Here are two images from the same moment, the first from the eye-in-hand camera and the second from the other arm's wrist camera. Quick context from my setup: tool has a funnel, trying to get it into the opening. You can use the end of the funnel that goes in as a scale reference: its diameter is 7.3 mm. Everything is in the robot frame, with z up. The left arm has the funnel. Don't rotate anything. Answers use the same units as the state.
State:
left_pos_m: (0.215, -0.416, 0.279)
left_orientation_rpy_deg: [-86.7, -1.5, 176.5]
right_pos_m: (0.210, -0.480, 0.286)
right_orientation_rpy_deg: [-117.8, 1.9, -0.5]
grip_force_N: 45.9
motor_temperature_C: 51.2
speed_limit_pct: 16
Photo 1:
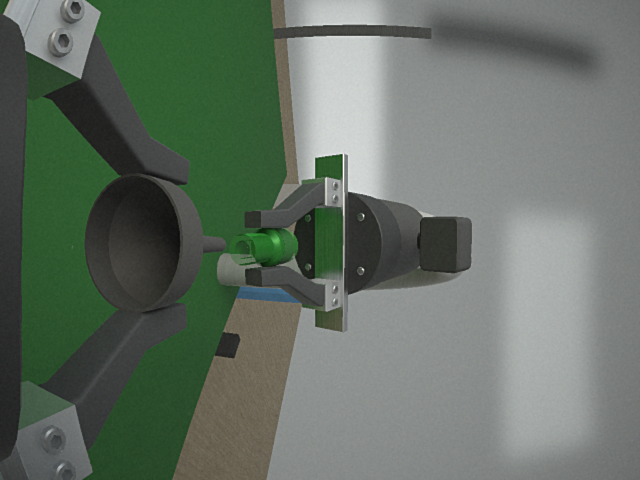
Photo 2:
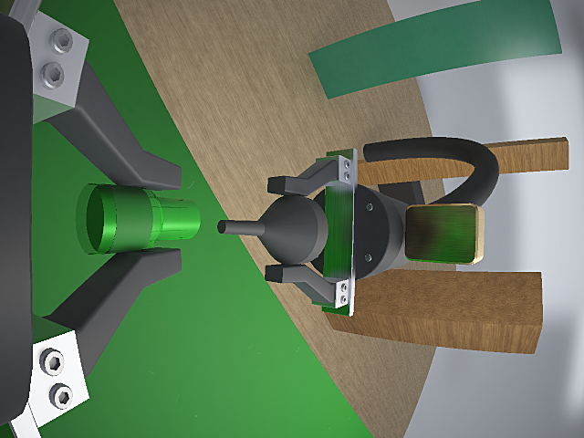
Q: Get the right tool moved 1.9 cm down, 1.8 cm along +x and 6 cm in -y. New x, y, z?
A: (0.228, -0.540, 0.267)
